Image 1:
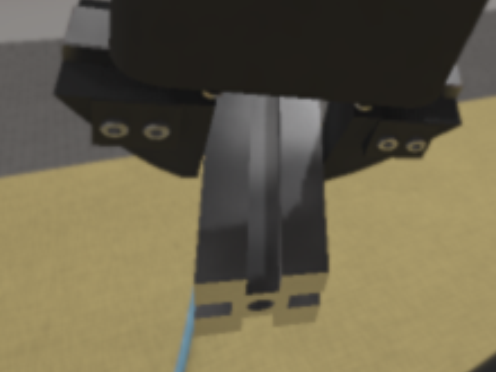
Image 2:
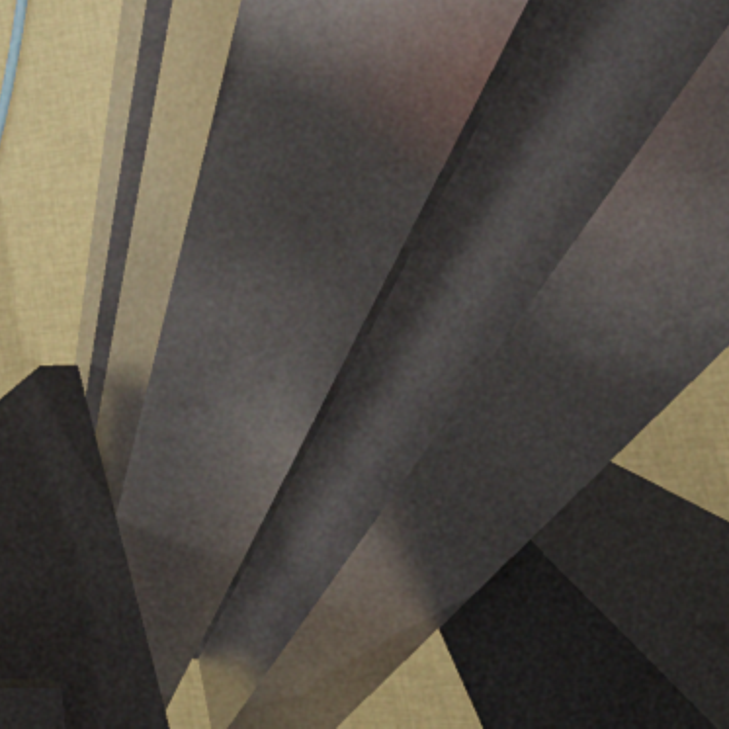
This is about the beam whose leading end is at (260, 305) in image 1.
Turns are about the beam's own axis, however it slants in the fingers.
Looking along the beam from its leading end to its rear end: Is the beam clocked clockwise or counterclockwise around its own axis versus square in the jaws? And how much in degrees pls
counterclockwise, 5 deg
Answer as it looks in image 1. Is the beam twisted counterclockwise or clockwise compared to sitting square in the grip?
counterclockwise
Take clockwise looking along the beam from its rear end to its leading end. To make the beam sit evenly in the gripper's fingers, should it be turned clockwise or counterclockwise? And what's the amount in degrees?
counterclockwise, 5 deg
